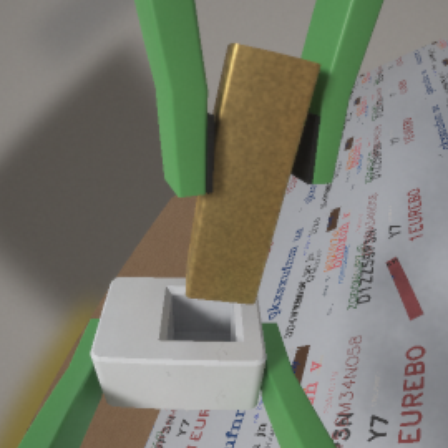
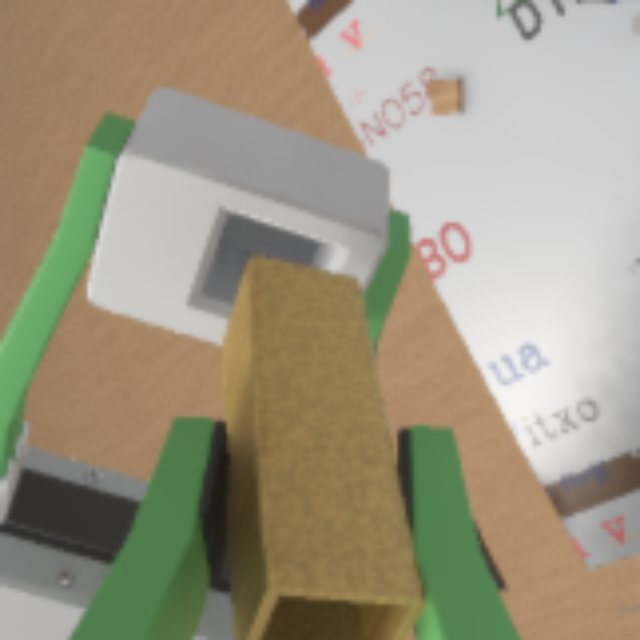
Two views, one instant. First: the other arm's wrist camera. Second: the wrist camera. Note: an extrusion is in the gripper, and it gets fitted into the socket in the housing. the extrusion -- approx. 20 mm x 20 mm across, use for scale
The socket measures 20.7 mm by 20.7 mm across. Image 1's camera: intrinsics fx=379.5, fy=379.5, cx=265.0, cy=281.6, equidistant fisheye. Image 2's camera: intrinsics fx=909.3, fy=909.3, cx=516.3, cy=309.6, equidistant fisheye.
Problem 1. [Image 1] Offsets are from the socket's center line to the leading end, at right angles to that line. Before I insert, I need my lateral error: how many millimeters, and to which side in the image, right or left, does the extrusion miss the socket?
5.0 mm, right
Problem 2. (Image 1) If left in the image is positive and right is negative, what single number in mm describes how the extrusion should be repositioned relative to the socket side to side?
+5.0 mm
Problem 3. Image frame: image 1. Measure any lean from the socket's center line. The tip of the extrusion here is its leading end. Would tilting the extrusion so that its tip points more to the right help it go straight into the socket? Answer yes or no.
yes
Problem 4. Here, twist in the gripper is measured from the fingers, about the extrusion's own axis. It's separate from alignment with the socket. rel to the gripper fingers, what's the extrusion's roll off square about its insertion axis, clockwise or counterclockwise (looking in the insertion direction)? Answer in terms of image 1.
clockwise
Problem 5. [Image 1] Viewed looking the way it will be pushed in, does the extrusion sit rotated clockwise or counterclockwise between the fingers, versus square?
clockwise
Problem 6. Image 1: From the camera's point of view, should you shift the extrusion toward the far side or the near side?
The near side
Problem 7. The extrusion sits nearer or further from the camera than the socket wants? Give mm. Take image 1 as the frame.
Further, 2.8 mm.
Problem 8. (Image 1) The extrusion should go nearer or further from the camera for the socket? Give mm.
Nearer, 2.8 mm.
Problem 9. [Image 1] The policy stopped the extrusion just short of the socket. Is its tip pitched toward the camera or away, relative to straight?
Its tip is pitched toward the camera.
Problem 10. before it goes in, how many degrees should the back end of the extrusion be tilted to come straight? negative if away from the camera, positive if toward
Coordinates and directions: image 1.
+5°
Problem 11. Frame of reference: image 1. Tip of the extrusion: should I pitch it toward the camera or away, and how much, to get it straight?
Away, 5°
